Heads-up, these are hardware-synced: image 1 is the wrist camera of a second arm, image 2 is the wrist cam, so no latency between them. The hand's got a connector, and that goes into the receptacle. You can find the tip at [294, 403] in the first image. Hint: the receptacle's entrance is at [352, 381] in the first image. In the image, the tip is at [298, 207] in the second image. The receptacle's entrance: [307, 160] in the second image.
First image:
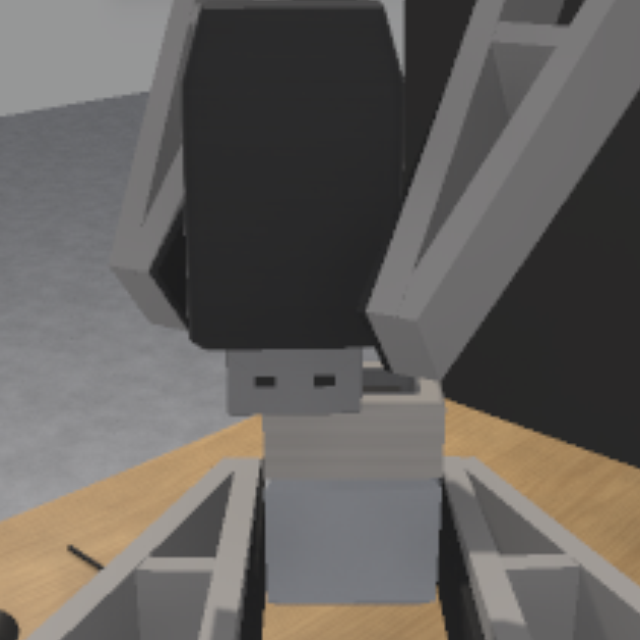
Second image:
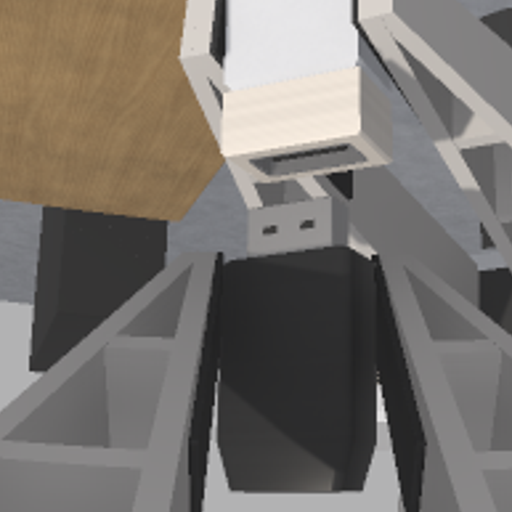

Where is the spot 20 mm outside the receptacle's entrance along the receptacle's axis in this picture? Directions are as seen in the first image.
[354, 182]
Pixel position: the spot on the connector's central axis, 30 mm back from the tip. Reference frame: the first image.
[291, 68]
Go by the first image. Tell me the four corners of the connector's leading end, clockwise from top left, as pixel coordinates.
[229, 392], [357, 390], [361, 414], [227, 417]
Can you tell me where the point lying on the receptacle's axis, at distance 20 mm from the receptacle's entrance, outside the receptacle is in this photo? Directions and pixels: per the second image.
[307, 330]
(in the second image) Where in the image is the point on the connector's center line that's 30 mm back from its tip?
[296, 447]
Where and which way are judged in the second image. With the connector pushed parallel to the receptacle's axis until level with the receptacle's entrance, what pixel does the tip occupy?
[298, 191]
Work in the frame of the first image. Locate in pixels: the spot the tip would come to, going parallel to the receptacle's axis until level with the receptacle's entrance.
[294, 424]
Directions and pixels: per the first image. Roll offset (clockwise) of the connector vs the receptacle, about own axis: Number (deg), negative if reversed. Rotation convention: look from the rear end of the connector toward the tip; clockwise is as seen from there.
-2.8
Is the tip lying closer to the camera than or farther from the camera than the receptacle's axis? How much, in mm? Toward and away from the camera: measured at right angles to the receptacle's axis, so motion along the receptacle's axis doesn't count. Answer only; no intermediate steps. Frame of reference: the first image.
closer, 9.5 mm
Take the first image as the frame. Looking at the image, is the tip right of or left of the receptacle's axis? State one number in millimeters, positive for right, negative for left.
-5.5
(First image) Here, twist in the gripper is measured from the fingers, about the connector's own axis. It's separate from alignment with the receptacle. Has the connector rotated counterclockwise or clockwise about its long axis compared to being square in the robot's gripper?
counterclockwise
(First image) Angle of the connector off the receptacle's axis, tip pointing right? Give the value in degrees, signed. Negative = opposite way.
0.0
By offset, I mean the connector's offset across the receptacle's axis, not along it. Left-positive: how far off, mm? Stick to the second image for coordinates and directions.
1.1 mm
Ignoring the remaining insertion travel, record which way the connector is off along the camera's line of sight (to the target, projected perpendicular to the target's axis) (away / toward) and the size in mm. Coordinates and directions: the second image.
Away, 10.9 mm
